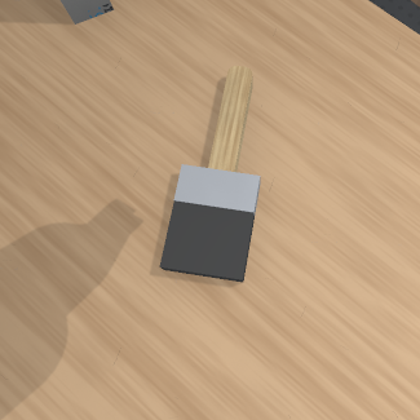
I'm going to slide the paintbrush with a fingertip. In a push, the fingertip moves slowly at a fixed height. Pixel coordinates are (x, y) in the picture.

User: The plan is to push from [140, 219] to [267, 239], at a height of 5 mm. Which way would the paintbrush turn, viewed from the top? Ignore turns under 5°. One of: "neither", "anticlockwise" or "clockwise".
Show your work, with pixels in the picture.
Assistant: In the picture, it goes mostly right.
The center of mass is at [219, 186].
The push's line passes below the center of mass.
Pushing right, below the center of mass, turns it counterclockwise.
Answer: anticlockwise
